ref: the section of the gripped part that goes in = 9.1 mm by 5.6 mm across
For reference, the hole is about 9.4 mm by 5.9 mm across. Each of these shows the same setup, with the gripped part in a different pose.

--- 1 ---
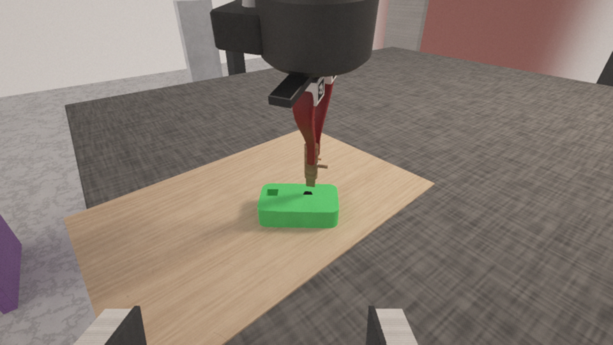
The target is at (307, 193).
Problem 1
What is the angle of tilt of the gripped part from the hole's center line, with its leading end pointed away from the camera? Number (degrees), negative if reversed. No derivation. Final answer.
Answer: 9
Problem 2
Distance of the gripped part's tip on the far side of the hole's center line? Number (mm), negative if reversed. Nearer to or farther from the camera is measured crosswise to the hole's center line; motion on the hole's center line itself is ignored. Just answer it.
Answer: 0
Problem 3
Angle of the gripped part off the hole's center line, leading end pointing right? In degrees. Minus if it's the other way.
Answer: 0
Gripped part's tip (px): (310, 184)
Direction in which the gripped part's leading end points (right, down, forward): [0.01, 0.74, 0.67]

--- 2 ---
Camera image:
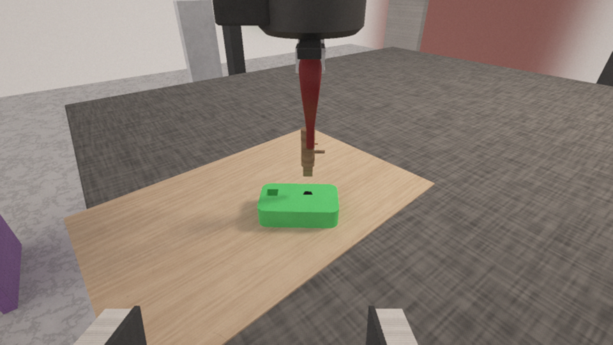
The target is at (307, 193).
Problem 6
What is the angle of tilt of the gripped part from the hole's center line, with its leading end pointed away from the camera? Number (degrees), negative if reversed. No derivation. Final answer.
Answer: 0
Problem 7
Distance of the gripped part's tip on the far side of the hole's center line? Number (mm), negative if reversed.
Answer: 0
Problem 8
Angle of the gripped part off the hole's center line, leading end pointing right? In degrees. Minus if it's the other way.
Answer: 0
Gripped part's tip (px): (307, 175)
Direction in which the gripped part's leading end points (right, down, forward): [0.01, 0.84, 0.54]

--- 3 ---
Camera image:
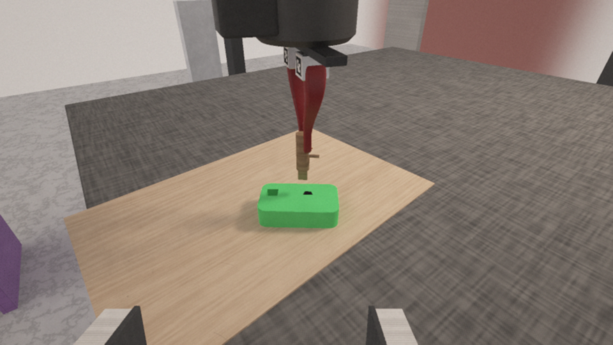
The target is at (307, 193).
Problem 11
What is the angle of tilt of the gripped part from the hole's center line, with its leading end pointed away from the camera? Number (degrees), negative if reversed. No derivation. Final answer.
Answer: 0
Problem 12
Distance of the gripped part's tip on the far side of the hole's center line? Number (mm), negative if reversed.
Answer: 2
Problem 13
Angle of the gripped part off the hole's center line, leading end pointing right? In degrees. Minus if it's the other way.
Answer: 0
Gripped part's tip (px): (303, 178)
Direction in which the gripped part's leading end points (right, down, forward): [0.01, 0.84, 0.54]

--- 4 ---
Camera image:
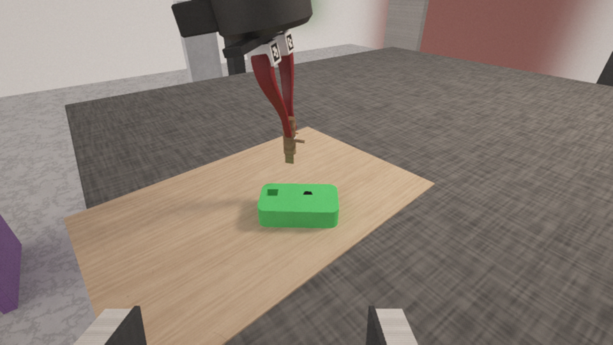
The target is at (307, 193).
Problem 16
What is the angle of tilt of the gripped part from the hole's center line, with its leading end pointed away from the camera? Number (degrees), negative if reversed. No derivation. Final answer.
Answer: 0
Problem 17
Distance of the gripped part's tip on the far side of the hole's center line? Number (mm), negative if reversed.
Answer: 24
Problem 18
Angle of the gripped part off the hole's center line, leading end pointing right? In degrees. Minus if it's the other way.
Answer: 0
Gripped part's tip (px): (290, 162)
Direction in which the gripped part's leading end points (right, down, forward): [0.01, 0.84, 0.54]

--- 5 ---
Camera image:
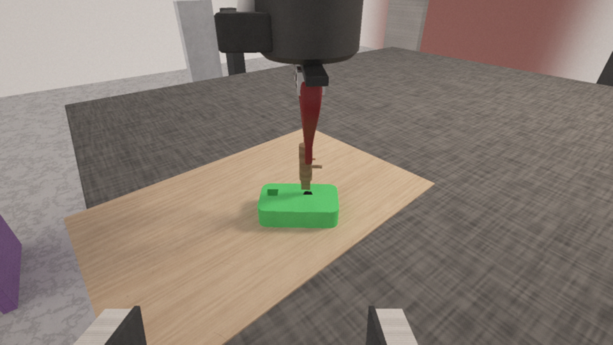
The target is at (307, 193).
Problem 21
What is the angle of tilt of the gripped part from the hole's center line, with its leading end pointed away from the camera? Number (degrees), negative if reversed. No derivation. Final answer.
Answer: 0
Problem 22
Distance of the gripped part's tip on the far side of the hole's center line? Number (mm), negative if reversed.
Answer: 0
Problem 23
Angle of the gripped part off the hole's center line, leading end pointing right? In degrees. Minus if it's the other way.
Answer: 0
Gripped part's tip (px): (305, 188)
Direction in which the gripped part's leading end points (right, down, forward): [0.01, 0.84, 0.54]

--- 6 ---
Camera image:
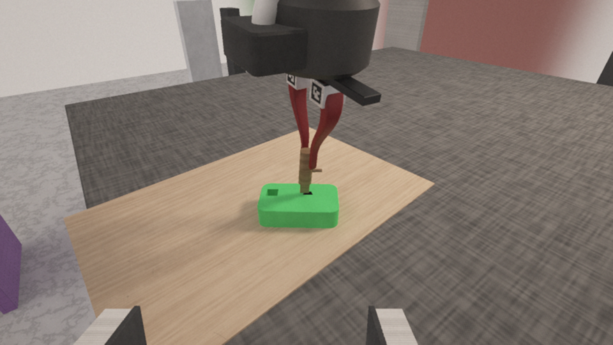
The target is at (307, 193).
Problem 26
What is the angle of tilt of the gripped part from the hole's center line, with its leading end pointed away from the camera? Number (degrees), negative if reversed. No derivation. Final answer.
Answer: 6
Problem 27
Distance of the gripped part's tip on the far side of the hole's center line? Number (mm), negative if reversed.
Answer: -1
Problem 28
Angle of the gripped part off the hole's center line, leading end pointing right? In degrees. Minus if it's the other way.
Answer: -4
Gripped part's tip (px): (304, 191)
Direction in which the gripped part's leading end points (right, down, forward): [-0.05, 0.78, 0.62]
